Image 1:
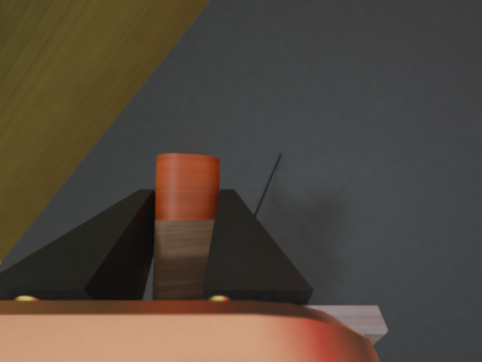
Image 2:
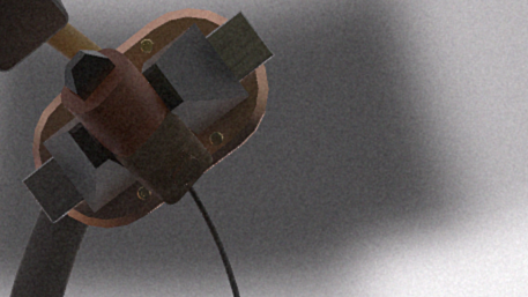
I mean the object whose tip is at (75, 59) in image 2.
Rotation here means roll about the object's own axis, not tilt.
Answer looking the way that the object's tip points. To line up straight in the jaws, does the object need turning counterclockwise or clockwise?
Counterclockwise
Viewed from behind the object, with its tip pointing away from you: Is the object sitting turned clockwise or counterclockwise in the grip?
Clockwise
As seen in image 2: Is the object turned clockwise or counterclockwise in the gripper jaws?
Counterclockwise
